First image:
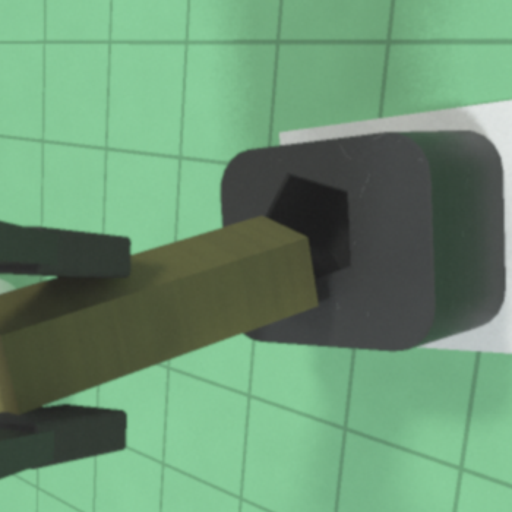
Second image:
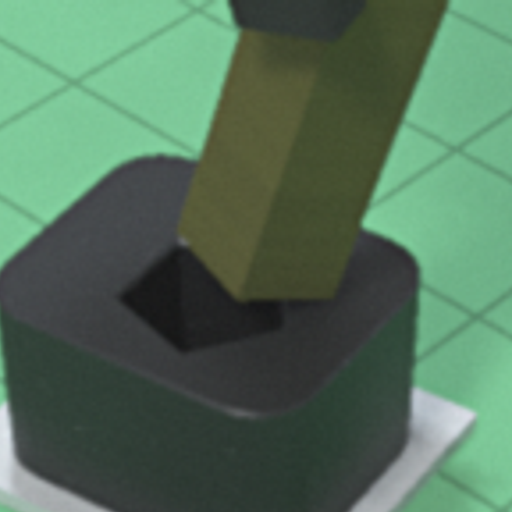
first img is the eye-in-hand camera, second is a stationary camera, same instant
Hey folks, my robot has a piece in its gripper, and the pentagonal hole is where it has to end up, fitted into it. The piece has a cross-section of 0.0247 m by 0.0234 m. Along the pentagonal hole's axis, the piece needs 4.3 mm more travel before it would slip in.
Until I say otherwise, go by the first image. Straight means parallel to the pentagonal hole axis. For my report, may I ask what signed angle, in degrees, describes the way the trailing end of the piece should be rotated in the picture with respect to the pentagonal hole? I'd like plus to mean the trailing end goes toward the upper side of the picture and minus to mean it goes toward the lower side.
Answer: +7°
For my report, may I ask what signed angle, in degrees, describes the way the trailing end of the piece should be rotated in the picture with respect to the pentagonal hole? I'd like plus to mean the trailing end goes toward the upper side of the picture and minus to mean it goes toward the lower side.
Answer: +7°
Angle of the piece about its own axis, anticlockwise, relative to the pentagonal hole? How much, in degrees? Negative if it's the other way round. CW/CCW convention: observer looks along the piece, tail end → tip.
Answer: -1
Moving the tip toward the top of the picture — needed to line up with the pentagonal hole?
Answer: yes
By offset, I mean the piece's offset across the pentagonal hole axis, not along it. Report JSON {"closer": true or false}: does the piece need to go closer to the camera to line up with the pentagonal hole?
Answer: {"closer": true}
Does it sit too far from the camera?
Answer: Yes.
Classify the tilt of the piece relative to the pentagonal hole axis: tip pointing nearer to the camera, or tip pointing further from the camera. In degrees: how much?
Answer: 15 degrees nearer
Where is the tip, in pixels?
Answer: (281, 269)
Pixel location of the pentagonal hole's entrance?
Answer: (306, 231)
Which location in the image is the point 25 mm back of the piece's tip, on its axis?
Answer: (190, 299)
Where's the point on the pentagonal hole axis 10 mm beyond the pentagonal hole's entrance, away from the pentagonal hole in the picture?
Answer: (278, 235)
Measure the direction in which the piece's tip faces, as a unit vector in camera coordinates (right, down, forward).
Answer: [0.86, -0.29, 0.42]
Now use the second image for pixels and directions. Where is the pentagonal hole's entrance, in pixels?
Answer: (209, 293)
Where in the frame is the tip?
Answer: (261, 250)
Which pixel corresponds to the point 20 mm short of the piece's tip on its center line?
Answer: (302, 136)
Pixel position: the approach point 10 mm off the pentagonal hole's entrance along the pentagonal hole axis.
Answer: (207, 237)
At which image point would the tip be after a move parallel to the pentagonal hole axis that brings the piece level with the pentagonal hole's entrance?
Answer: (262, 273)
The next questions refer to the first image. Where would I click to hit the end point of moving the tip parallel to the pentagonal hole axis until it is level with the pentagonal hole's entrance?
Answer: (293, 267)
